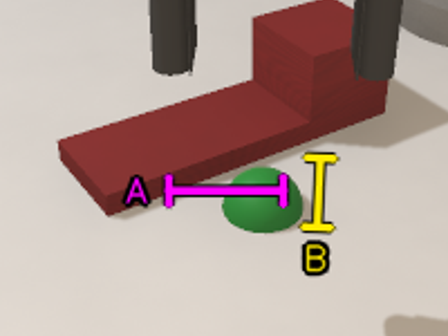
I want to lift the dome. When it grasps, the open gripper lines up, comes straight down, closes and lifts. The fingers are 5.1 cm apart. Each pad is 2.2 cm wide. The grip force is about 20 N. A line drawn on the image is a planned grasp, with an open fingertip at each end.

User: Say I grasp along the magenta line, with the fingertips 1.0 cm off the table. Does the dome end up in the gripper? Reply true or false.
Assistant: false
